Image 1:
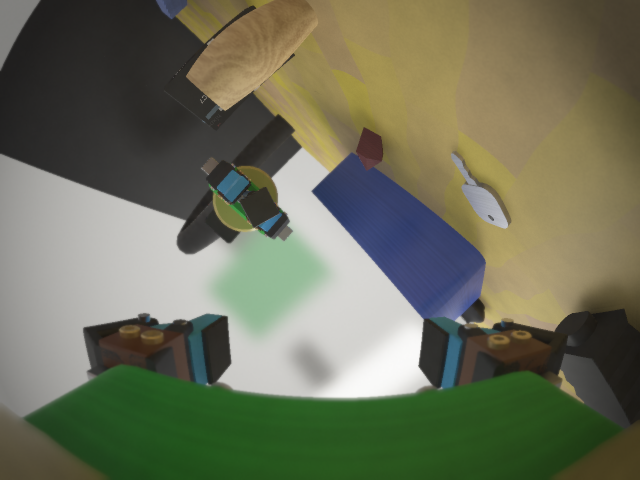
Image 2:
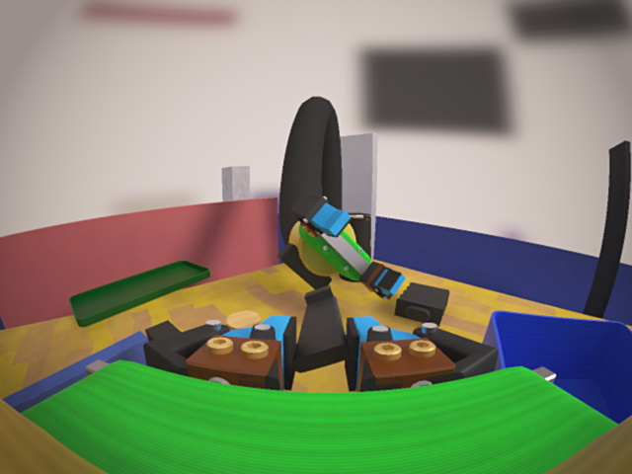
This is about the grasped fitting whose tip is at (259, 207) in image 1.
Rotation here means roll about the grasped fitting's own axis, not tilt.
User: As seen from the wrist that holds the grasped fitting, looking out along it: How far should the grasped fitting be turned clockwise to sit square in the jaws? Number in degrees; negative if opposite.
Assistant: 20.1
